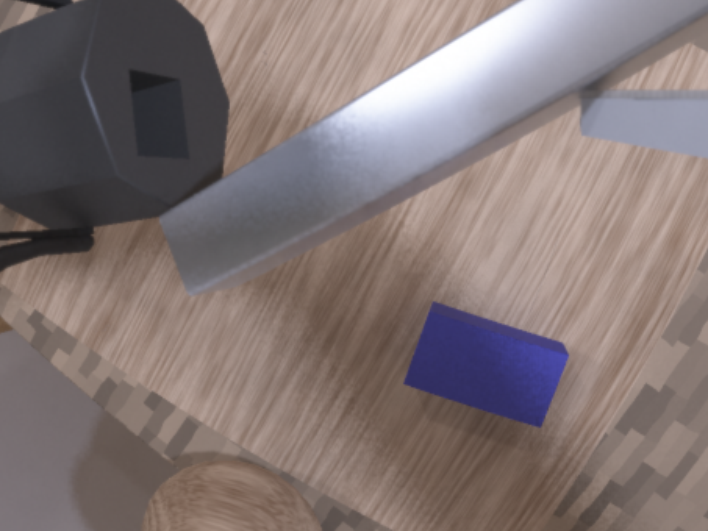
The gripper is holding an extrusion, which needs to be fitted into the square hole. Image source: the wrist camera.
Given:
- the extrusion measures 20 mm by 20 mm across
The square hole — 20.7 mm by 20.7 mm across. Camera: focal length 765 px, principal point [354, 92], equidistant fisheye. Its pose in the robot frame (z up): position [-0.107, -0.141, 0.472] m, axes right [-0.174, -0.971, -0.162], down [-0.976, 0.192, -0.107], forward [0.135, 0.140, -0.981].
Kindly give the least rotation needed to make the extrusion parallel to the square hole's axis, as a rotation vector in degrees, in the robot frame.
[3, -4, -16]

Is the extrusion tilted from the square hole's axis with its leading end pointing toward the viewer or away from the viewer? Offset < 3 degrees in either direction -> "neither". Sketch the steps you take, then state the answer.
If it were straight, the extrusion would be seen about 55° from end-on
It's seen about 53° from end-on
Its rear end leans 55 - 53 = 2° toward the viewer, so its leading end points away from the viewer
So: neither

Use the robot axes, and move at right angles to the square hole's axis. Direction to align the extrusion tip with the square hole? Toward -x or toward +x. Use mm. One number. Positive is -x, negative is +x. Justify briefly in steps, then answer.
Move toward the bottom of the picture ≈ -33.8 mm, along [-1.00, -0.02, -0.07]
Move away from the viewer ≈ 2.2 mm, along [0.07, -0.23, -0.97]
x: -33.8 × -1.0 + 2.2 × 0.07 = 34.0 mm
So: -34.0

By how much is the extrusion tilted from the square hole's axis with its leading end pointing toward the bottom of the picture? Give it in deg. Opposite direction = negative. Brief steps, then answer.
Leading end at [200, 252]
50 mm back along its center line: [371, 156]
If it were straight, that would be at [398, 222]
The difference has a component of 70.0 px toward the top of the picture
At about 4.84 px/mm, that's 70.0 / 4.84 = 14.5 mm
Its rear end leans asin(14.5 / 50) = 17° that way, so its leading end points toward the bottom of the picture
So: 17

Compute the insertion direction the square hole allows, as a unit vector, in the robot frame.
[0.00, 0.97, -0.23]

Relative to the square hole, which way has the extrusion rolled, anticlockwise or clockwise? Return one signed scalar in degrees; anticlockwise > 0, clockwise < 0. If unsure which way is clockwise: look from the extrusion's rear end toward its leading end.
0

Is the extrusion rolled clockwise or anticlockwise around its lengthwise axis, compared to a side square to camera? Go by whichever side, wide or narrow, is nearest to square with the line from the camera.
clockwise

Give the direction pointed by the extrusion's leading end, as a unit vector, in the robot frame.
[-0.29, 0.92, -0.28]

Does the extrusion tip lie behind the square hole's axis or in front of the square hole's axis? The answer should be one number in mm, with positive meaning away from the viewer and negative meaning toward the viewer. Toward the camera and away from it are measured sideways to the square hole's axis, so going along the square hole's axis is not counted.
-2.2

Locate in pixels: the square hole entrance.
[160, 115]

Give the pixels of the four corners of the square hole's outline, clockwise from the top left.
[128, 68], [180, 79], [189, 159], [137, 156]

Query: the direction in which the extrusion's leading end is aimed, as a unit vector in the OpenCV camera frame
[-0.80, 0.49, 0.36]

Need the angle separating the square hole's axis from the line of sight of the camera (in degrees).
54 degrees

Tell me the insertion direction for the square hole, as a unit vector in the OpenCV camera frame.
[-0.91, 0.21, 0.37]

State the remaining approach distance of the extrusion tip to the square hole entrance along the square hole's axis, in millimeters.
5.3 mm

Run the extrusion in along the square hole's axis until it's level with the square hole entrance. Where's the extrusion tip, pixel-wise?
[182, 254]
